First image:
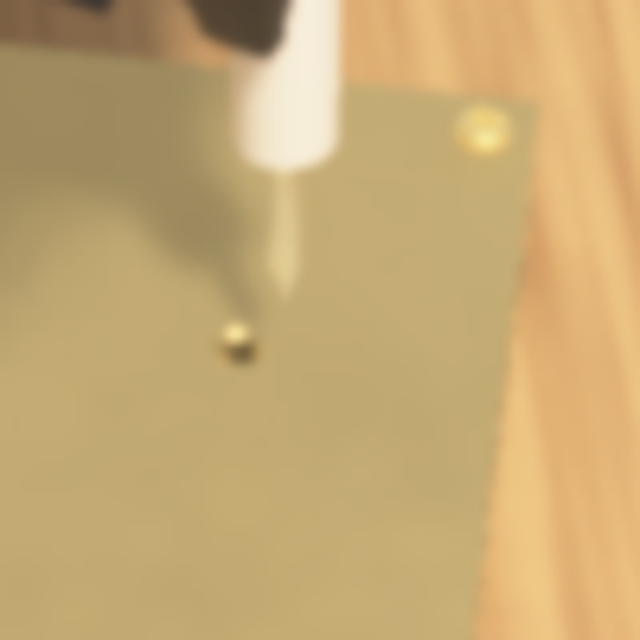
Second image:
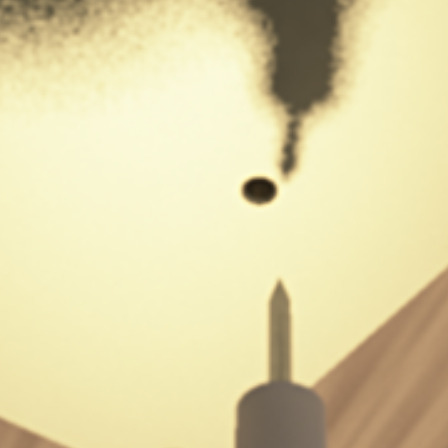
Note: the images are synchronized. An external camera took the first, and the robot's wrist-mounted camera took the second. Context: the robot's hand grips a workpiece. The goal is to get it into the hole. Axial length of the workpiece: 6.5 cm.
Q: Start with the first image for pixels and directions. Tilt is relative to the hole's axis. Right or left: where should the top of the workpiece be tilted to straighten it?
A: right
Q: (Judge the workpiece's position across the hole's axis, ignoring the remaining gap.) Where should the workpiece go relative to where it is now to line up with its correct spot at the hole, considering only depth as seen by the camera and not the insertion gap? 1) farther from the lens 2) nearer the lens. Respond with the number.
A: 1
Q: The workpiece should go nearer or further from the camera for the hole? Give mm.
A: Further, 2.8 mm.
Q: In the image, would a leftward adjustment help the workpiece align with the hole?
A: Yes
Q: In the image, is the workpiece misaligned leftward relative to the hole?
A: No
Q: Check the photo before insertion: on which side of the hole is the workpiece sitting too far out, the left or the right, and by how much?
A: The right, 4.3 mm
